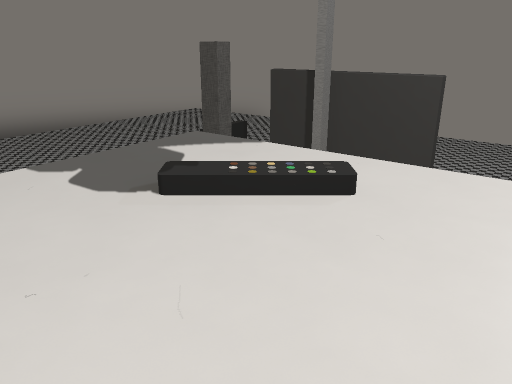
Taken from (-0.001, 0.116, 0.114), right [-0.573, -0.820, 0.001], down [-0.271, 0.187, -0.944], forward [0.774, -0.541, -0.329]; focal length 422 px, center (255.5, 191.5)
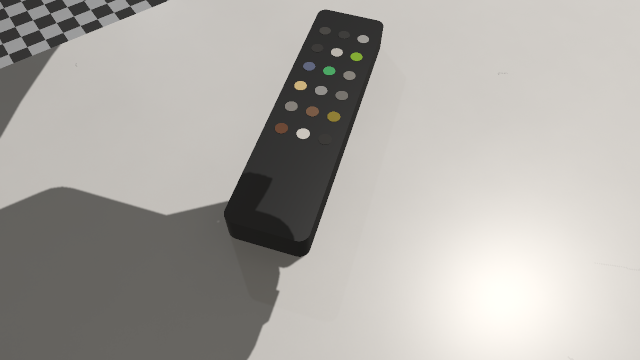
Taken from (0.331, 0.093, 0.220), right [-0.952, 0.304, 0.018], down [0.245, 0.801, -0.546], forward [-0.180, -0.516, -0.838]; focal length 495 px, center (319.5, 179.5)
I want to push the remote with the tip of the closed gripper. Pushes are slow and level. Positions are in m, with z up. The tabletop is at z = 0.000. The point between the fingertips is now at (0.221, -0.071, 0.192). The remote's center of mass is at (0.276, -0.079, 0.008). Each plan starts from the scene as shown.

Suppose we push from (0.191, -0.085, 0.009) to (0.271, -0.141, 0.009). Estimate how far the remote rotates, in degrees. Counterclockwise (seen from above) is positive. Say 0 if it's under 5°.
34

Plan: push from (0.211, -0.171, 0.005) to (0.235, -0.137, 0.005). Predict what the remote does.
It slides along with almost no turn.

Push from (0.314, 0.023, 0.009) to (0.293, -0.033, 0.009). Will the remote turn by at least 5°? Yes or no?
No

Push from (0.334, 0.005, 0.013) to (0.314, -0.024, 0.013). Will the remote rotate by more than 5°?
No

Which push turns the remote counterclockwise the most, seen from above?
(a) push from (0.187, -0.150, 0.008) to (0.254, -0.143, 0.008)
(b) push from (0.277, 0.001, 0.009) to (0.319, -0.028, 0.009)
(a)

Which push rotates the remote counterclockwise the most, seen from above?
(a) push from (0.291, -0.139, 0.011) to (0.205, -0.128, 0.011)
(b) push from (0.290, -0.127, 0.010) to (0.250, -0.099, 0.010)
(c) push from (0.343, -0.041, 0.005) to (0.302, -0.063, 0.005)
(c)

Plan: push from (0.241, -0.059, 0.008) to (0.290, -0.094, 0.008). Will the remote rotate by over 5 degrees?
Yes
